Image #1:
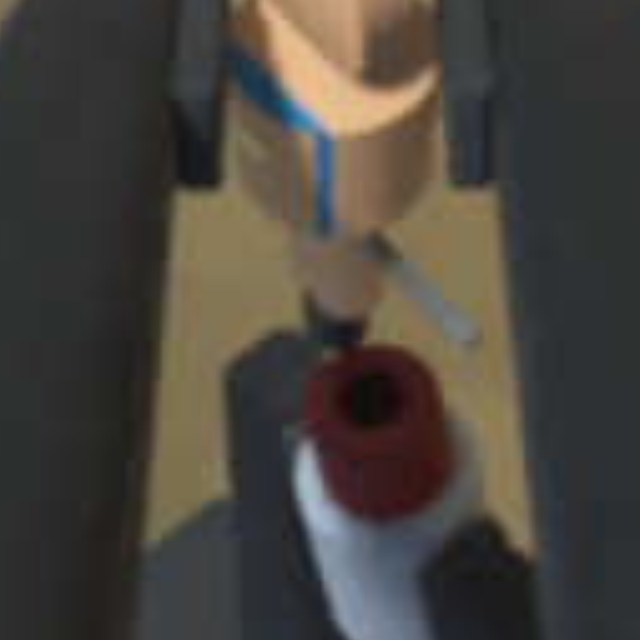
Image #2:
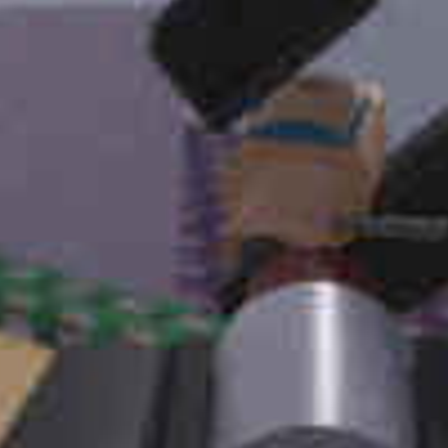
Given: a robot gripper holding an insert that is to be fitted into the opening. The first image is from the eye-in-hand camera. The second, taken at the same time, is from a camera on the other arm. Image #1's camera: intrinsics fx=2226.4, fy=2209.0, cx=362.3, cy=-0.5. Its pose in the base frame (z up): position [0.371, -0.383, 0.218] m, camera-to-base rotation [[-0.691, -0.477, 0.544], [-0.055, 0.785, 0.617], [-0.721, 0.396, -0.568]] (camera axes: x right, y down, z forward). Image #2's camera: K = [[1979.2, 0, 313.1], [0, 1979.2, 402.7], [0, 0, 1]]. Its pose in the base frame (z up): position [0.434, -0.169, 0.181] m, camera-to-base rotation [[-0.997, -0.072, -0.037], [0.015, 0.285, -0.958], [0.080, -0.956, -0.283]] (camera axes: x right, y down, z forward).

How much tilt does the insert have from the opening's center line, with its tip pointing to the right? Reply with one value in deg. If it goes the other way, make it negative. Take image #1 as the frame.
-6

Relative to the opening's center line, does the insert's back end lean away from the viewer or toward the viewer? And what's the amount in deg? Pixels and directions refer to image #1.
toward, 7°

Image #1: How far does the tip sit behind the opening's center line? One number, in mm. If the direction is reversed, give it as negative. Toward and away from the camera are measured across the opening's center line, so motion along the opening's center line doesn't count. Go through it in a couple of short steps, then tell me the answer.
Image #1: tip at [336, 325], opening at [370, 399]
Image #2: tip at [246, 303], opening at [313, 303]
Let g be the gap along the axis, d the offset away from image #1's camera, and s the offset to the right in image #1
s ≈ -0.9 mm
In image #1 it looks 4.6 mm out along the axis: 0.54 g + 0.84 d + 0.01 s = 4.6
In image #2 it looks 0.0 mm out along the axis: 0.47 g - 0.41 d - 0.78 s = 0.0
Solving: g = 2.1 mm, d = 4.1 mm
=> 4.1
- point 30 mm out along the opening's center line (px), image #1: [291, 69]
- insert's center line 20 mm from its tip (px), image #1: [334, 139]
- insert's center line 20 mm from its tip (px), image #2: [299, 182]
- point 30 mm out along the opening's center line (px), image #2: [313, 110]
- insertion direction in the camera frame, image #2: [0.00, 0.51, -0.86]
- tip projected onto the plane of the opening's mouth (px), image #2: [246, 319]
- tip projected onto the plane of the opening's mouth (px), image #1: [341, 345]

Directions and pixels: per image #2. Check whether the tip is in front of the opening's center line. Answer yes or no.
no
